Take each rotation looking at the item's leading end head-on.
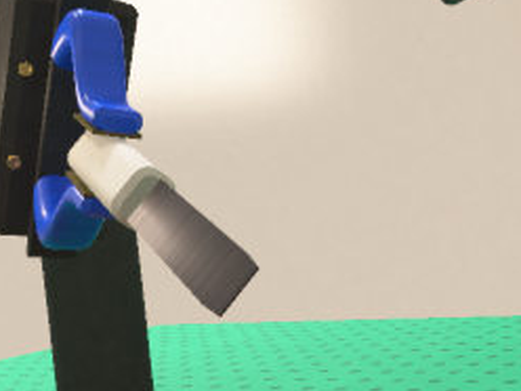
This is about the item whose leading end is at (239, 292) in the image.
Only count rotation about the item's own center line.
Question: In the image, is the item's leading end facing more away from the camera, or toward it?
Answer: Toward
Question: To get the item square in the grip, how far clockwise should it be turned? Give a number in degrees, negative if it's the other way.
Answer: -31.5
